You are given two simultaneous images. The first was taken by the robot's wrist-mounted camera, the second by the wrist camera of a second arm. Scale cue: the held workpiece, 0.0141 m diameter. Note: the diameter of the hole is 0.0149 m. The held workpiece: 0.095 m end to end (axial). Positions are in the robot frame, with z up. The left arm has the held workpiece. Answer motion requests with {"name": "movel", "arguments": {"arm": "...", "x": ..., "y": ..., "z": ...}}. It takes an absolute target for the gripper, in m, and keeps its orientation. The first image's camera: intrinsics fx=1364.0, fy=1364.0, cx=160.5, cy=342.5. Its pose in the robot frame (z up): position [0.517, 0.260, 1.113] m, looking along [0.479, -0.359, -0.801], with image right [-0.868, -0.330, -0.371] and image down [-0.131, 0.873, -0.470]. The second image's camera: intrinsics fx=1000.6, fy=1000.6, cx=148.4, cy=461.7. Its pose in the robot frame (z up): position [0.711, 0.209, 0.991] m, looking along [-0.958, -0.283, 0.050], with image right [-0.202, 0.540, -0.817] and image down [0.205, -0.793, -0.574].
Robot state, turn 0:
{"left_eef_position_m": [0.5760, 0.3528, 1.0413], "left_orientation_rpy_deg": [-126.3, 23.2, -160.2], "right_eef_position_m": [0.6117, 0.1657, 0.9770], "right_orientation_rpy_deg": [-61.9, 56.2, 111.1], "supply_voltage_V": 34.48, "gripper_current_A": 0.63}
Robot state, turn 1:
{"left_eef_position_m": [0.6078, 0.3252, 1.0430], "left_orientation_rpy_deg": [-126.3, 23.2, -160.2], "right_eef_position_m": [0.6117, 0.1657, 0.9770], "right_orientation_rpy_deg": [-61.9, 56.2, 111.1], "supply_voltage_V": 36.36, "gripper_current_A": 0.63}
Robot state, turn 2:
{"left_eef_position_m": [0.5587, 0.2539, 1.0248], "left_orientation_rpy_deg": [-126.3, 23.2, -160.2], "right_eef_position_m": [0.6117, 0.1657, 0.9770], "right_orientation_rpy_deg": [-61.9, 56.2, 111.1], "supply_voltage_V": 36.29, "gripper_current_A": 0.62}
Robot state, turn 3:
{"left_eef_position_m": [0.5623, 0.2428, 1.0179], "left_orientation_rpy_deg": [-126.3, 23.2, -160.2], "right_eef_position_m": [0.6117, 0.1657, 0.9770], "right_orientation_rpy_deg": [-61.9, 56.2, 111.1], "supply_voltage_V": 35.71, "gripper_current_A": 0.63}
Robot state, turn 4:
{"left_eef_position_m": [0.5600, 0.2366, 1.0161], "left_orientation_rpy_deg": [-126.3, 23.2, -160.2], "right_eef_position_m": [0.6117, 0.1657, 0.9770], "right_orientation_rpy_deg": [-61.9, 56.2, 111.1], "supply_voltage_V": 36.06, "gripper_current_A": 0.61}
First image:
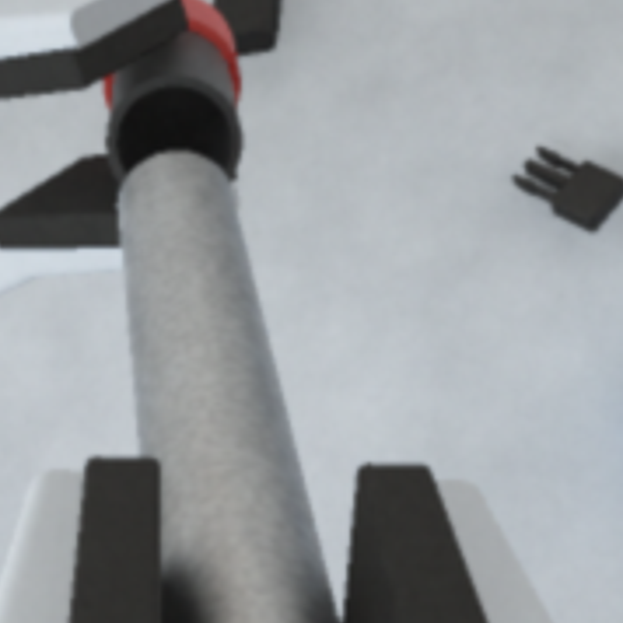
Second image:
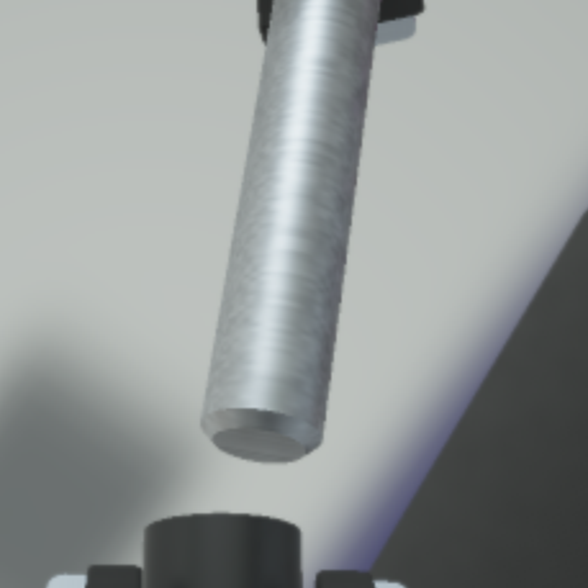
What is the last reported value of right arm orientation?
[-61.9, 56.2, 111.1]

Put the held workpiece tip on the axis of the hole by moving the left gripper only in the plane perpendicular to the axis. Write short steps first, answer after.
Now at [0.5600, 0.2366, 1.0161]
Move by [-0.0003, -0.0028, 0.0032]
x: 0.5600 - 0.0003 = 0.5597
y: 0.2366 - 0.0028 = 0.2338
z: 1.0161 + 0.0032 = 1.0193
Final answer: {"name": "movel", "arguments": {"arm": "left", "x": 0.5597, "y": 0.2338, "z": 1.0193}}
